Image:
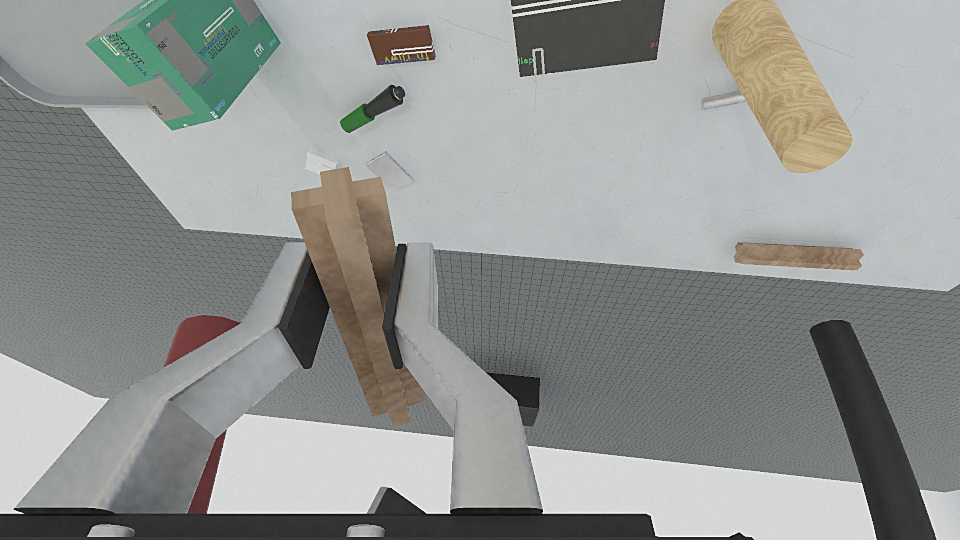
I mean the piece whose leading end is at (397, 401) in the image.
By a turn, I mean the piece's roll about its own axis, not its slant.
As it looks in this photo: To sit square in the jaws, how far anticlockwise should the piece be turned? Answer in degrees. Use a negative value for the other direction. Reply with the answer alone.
-19

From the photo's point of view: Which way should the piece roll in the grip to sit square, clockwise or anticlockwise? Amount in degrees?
19° clockwise
